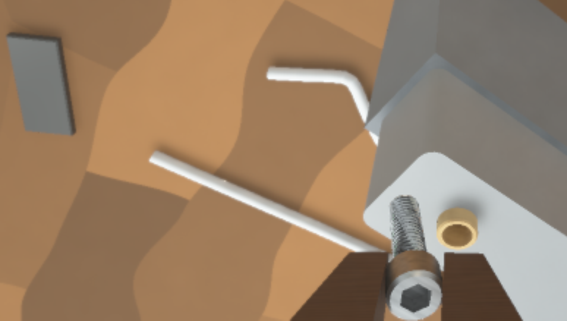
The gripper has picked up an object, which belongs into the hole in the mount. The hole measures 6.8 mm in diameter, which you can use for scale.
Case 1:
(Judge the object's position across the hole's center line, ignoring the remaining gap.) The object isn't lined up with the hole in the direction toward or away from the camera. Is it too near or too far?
Too near
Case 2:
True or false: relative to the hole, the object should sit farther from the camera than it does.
True
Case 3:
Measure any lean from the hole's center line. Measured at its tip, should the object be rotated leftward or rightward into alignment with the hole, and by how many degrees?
Rightward, 9°
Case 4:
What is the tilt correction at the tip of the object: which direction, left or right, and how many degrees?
Right, 9°
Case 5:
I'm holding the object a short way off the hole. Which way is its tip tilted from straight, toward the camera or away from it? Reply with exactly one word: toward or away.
away
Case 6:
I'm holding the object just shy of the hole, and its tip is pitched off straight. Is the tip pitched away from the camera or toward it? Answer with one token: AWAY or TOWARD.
AWAY
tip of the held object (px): (403, 207)
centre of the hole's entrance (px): (457, 235)
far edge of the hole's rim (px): (456, 247)
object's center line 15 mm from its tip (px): (411, 261)
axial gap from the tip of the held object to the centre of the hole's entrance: 9.9 mm
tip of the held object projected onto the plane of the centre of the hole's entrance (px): (408, 171)
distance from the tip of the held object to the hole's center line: 20.7 mm
